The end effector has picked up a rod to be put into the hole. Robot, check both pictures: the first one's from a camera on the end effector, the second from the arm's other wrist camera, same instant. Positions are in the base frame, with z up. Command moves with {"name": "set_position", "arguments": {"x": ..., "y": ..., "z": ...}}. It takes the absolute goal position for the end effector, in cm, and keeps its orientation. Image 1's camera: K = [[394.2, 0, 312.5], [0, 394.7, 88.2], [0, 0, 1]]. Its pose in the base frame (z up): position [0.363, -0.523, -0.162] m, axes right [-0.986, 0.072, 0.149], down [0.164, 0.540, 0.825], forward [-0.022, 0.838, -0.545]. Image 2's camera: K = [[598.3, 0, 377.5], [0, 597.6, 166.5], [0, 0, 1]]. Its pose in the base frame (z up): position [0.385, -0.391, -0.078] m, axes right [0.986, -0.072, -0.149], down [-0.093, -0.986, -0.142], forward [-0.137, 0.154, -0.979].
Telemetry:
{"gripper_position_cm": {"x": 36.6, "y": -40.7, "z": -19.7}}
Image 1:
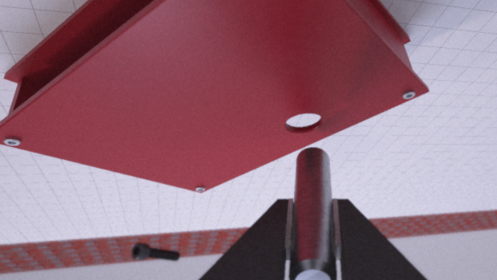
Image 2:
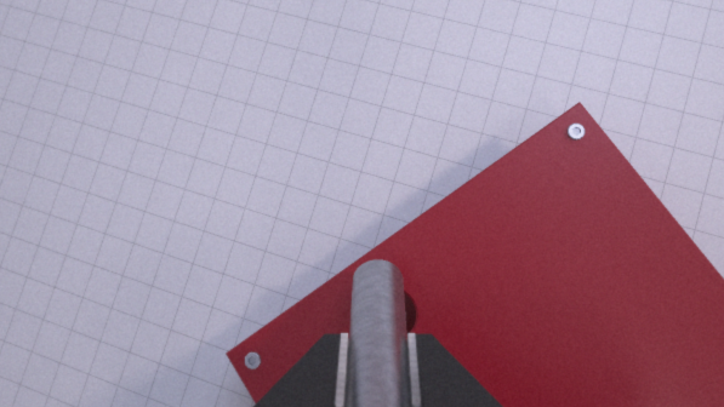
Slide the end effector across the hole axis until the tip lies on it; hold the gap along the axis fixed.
{"name": "set_position", "arguments": {"x": 36.7, "y": -41.6, "z": -19.7}}
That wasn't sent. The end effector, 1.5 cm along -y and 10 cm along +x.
{"name": "set_position", "arguments": {"x": 46.6, "y": -42.2, "z": -19.7}}
